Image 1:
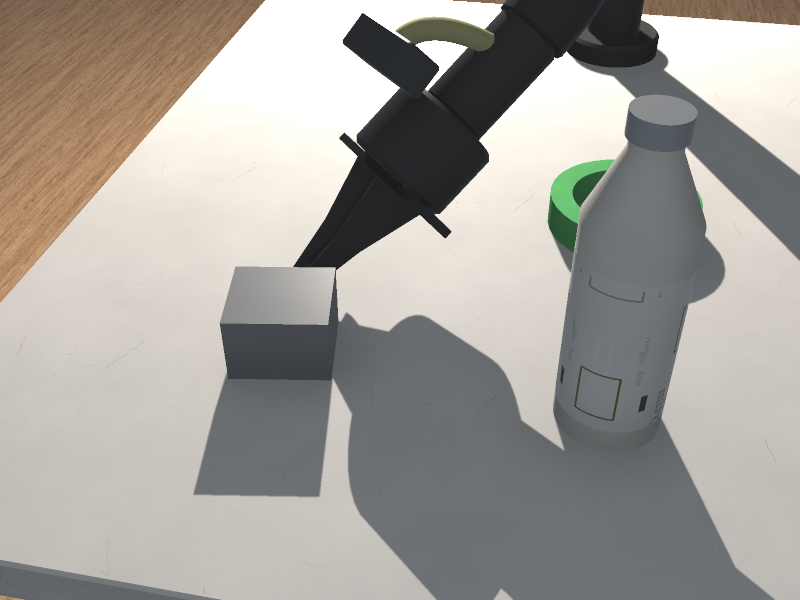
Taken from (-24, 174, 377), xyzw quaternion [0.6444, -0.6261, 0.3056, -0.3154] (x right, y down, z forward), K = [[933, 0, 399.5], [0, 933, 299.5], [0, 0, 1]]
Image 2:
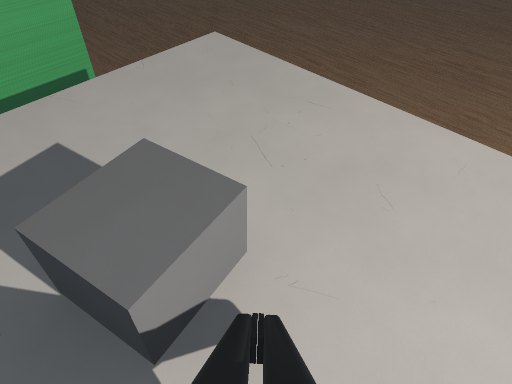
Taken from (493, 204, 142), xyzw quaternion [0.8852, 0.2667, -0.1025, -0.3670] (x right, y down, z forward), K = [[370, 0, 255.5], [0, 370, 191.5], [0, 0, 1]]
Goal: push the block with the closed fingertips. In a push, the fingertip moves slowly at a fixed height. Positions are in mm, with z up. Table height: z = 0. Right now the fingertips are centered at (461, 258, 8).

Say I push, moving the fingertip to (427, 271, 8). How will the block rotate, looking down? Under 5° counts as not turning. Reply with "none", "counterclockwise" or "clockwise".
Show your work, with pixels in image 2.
The push goes from (257, 325) to (209, 258).
In image 2, it goes mostly up.
The center of mass is at (148, 241). Projected to the push's height, it's at (154, 260).
The push's line passes right of the center of mass.
Pushing up, right of the center of mass, turns it counterclockwise.
Answer: counterclockwise
